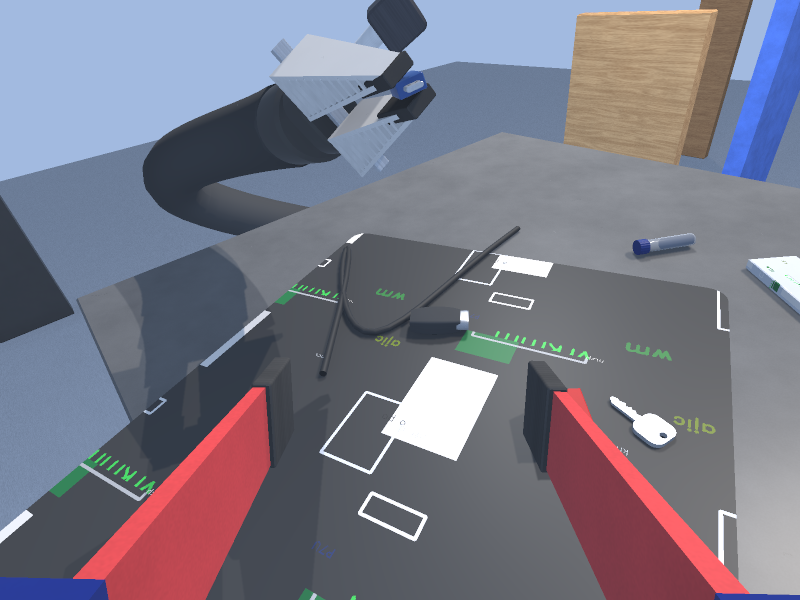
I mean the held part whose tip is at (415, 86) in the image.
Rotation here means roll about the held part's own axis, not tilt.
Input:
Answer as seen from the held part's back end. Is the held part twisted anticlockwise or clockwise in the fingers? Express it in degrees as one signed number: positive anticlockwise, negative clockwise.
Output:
19
